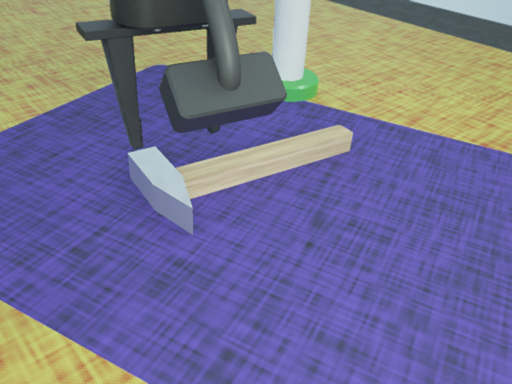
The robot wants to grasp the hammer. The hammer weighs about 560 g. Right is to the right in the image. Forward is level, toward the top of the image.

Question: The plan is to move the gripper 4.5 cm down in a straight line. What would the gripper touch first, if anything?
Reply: Nothing
